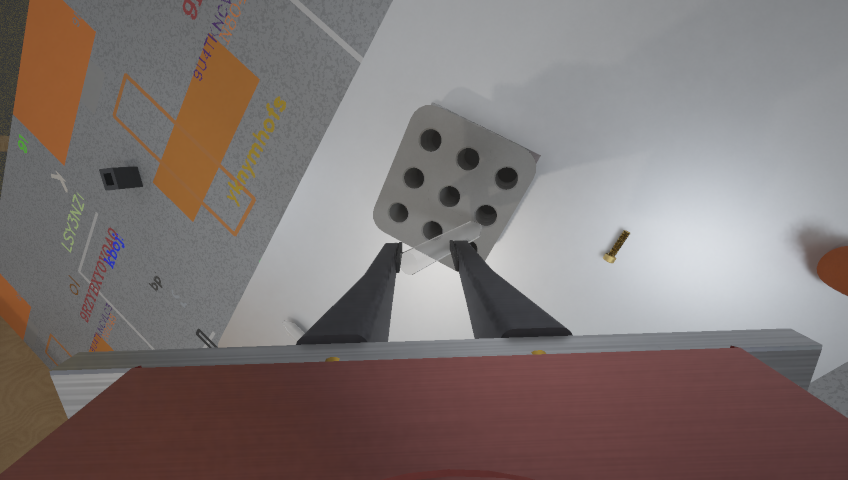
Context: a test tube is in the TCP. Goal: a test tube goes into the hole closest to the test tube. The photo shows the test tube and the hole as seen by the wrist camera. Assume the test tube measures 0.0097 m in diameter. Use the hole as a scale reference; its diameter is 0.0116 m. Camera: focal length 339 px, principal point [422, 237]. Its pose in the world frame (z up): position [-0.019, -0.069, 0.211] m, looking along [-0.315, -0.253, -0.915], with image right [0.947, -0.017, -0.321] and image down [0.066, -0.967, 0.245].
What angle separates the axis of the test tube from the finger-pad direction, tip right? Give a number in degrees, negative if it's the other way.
36
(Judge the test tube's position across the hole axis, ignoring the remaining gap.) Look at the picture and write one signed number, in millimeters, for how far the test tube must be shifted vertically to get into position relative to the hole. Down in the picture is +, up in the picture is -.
-5.6 mm
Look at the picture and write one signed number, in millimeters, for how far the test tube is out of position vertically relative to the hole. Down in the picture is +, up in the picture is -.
+5.6 mm
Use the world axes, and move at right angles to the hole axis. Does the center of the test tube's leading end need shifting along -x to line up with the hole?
no
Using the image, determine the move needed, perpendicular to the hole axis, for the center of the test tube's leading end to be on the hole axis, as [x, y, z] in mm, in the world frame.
[2.8, 5.5, 0.0]
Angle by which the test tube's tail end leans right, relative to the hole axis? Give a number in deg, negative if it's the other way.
-20
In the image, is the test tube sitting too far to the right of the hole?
No
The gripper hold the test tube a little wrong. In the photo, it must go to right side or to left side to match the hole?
Right side
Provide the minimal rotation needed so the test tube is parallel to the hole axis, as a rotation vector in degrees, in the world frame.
[0, 20, 1]
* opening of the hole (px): [485, 215]
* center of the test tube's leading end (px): [480, 226]
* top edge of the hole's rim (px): [486, 205]
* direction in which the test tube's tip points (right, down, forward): [0.57, -0.25, 0.78]
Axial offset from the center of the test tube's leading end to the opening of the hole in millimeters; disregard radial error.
Unclear from nearly end-on: probably 0 to 13 mm. A side view would help.
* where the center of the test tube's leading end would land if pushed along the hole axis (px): [480, 225]
